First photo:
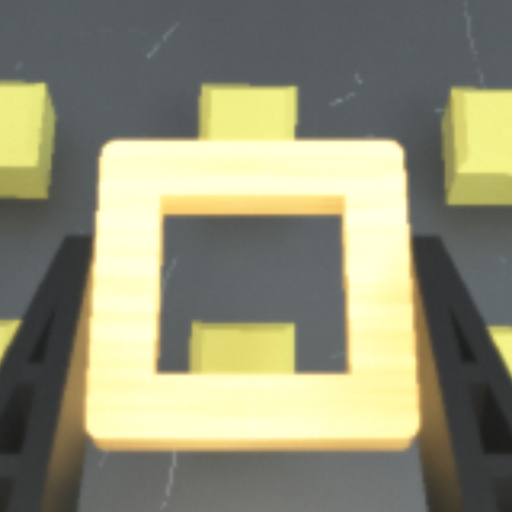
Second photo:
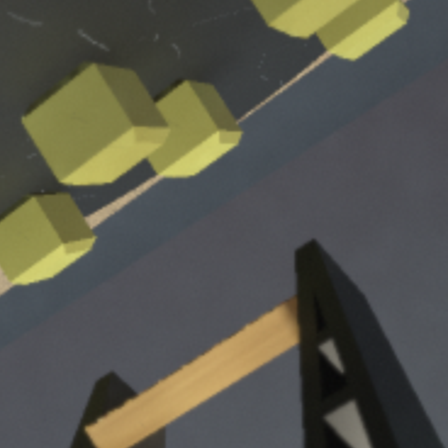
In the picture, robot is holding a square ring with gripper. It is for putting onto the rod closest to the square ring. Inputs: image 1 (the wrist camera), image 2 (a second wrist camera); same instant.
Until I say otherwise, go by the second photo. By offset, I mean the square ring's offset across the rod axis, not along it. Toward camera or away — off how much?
0.9 mm toward the camera.
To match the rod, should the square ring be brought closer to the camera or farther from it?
Farther
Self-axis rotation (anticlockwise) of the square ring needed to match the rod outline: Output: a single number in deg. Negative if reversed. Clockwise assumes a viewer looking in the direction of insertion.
-1
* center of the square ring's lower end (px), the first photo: (252,298)
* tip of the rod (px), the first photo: (242,369)
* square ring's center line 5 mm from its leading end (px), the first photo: (252,285)
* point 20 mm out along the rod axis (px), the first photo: (241,328)
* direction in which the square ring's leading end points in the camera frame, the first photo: [0.00, 0.45, 0.89]
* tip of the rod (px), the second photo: (122,163)
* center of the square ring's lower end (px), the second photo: (221,342)
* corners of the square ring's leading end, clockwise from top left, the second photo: (80,431), (283,301), (342,266), (175,372)
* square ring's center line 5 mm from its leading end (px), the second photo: (236,366)
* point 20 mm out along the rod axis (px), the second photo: (180,256)
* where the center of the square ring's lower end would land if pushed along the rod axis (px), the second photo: (112,169)
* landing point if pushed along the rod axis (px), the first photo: (252,378)
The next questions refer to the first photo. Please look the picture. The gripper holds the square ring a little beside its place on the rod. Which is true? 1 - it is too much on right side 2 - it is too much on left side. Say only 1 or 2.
1
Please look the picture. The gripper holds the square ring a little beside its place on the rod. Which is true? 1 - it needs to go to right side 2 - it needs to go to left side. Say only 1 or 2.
2
